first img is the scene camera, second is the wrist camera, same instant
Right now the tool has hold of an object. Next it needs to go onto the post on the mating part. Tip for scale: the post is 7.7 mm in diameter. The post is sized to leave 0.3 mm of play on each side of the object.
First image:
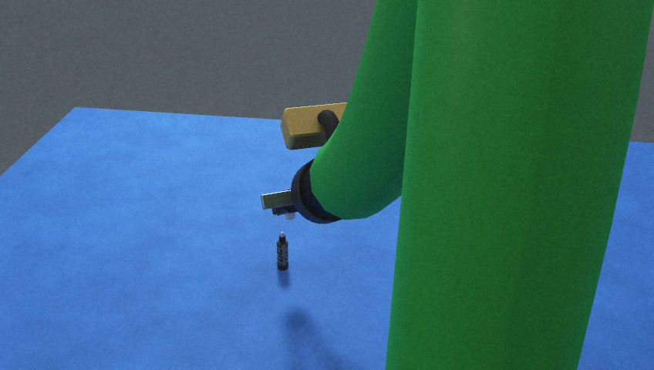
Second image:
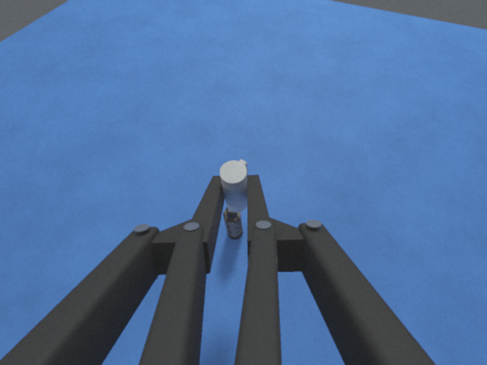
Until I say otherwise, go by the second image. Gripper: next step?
Move the object 4.1 mm left and 10.6 mm away from the camera. Then slide it straight on.

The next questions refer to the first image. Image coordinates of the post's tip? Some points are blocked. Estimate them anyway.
(282, 232)

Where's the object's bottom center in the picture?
(289, 217)

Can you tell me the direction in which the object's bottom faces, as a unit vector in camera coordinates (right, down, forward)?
[-0.02, 0.86, 0.50]

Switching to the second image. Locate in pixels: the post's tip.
(230, 206)

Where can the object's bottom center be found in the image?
(237, 202)

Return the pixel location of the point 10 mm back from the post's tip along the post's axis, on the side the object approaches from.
(229, 198)

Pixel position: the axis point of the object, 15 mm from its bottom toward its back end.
(235, 188)

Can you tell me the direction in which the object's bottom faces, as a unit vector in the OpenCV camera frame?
[0.02, 0.53, 0.85]

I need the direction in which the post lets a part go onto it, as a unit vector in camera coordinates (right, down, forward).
[0.02, 0.53, 0.85]

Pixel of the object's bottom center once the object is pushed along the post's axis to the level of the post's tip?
(239, 220)

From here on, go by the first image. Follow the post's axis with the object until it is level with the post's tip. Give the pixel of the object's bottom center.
(290, 236)
